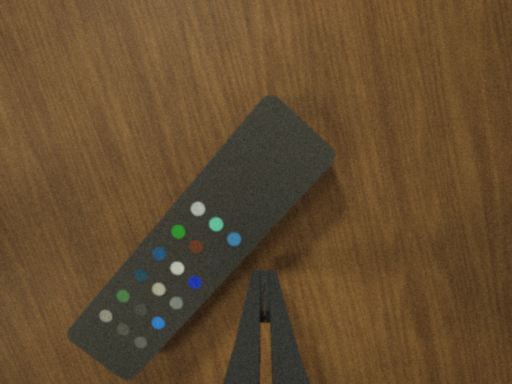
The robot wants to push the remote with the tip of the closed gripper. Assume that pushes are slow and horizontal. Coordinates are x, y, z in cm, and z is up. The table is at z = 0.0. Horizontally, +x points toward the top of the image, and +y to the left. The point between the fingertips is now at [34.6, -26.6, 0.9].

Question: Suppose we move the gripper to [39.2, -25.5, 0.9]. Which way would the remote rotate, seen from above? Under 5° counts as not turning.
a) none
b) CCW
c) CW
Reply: b
